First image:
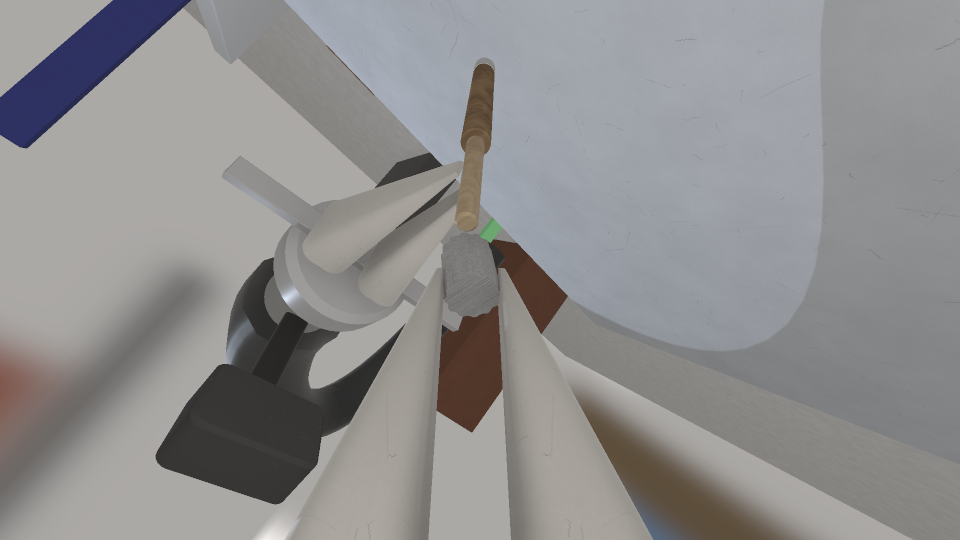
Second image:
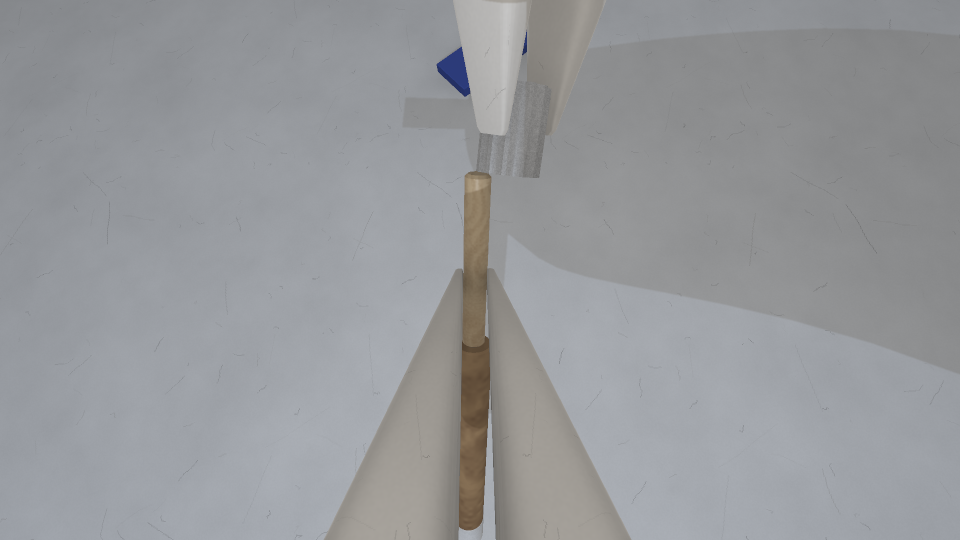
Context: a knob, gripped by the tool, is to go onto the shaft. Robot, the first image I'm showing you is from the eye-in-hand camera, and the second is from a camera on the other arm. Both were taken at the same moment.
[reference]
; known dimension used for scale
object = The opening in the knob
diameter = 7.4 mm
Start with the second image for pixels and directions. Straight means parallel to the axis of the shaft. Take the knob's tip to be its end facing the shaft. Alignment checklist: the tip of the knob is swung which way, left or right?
left
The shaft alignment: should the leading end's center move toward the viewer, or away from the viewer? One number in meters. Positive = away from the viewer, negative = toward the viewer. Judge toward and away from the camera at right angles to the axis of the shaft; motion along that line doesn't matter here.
0.0070
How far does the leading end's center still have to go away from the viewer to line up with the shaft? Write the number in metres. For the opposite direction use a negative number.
0.0070
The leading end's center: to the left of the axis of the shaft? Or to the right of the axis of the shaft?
Right
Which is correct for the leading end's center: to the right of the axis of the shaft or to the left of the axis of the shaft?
Right
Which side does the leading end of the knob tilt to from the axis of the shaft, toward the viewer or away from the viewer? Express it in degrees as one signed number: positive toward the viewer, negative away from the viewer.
9
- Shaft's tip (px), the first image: (466,223)
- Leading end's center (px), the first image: (466,253)
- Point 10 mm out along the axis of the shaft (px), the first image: (463,244)
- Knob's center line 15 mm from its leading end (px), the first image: (471,285)
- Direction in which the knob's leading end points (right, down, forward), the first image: [-0.12, -0.62, 0.77]
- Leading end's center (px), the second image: (507,174)
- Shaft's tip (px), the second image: (478,173)
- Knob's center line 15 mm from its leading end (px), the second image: (515,108)
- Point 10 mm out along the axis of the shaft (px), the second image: (479,133)
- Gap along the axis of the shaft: 0.0014 m
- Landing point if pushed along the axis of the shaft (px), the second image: (507,180)
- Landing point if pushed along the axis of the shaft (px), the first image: (466,250)
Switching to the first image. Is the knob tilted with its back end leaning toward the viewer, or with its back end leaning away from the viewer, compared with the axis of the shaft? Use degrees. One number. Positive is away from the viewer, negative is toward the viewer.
-4
